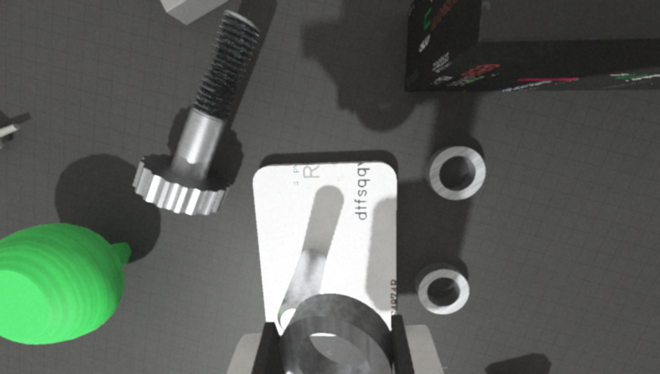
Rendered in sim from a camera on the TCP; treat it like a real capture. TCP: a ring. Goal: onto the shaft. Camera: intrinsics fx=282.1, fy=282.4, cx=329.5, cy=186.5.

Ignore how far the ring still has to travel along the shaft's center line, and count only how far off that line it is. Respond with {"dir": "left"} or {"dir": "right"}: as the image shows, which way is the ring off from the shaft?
{"dir": "right"}

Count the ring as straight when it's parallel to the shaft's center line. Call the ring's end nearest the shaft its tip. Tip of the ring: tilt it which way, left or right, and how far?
10.7° to the left

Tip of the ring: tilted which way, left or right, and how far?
10.7° to the right

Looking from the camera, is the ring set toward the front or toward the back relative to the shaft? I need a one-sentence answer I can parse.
It is set toward the front.

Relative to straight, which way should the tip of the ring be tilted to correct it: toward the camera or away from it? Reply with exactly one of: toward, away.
away

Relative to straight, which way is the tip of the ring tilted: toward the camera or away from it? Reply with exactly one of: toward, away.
toward
